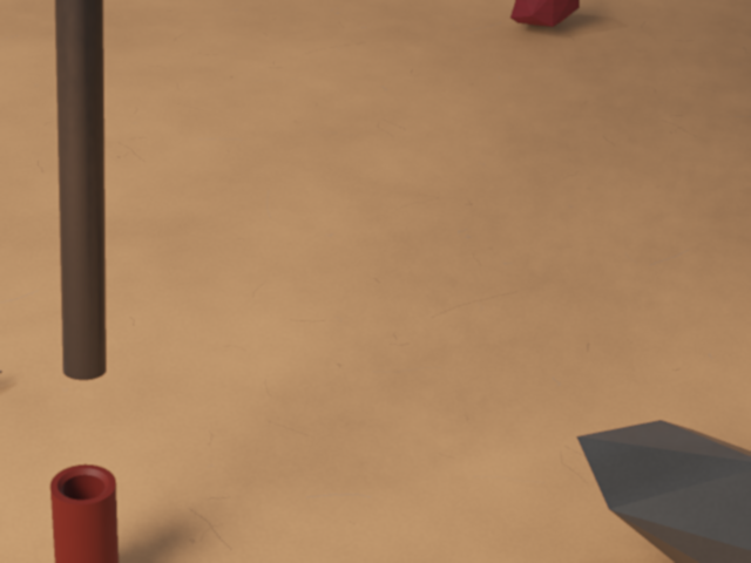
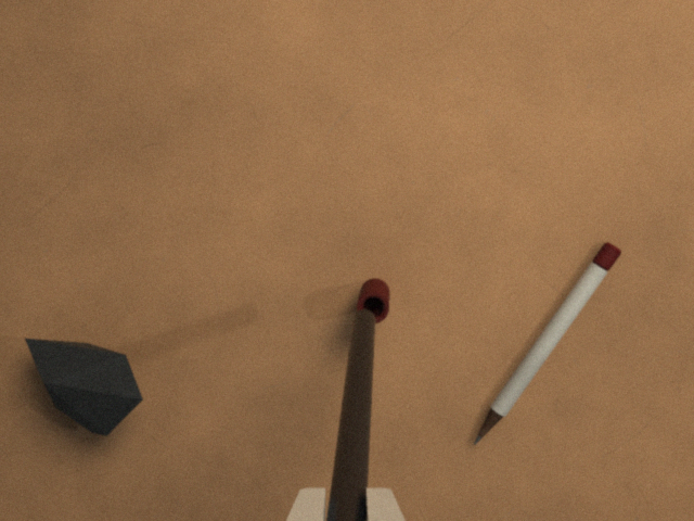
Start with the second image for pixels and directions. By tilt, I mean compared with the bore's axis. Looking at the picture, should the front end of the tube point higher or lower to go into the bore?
lower
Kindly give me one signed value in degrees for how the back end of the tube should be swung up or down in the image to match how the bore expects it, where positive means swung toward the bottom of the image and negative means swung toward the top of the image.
-6°
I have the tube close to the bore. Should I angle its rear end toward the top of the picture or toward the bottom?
Top
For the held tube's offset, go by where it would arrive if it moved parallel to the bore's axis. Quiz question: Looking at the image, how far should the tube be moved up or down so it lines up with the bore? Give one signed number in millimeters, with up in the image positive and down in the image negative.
-2.4 mm
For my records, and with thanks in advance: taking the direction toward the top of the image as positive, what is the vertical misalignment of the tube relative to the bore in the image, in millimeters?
+2.4 mm
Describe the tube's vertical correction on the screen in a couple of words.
Move it down
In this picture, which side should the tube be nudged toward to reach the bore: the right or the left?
It should be nudged toward the right.
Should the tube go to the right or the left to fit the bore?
It should go to the right.
